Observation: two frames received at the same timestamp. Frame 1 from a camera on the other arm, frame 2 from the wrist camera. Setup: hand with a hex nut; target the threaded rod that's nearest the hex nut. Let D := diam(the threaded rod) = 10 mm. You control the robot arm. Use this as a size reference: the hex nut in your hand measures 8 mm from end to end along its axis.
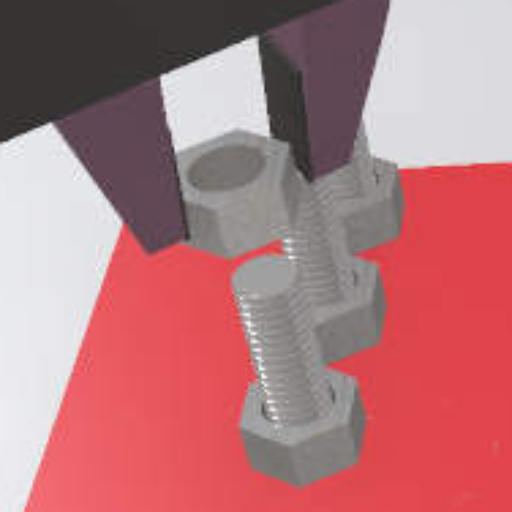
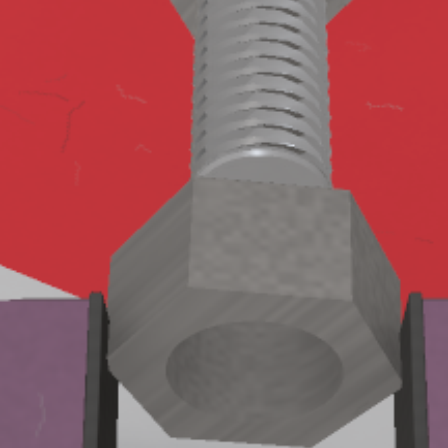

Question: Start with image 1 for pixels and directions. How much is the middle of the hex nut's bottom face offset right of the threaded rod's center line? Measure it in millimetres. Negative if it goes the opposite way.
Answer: -1

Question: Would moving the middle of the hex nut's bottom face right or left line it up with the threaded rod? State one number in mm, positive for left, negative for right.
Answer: -1

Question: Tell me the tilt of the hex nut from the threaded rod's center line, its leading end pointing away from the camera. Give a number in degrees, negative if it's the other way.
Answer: -0.6

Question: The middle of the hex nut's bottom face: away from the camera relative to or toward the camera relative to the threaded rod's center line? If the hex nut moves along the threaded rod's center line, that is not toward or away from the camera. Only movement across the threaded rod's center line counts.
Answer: away

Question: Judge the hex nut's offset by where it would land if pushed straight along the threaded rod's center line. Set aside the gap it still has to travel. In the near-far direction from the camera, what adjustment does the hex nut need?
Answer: Move it nearer the camera.
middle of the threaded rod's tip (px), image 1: (265, 274)
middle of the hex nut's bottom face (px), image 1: (241, 219)
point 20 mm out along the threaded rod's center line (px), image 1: (234, 156)
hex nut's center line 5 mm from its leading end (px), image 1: (232, 189)
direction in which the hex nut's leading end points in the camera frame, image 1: [0.13, 0.76, 0.63]
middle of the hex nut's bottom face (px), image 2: (256, 264)
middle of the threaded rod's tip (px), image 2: (260, 200)
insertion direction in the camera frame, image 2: [0.00, -0.87, 0.50]
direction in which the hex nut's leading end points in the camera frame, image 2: [0.02, -0.86, 0.51]
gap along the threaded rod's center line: 8 mm
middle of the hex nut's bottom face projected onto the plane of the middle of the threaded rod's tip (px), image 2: (256, 169)
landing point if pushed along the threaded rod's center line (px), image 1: (253, 264)

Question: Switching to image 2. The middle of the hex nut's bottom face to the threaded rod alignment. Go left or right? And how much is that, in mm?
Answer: 0 mm
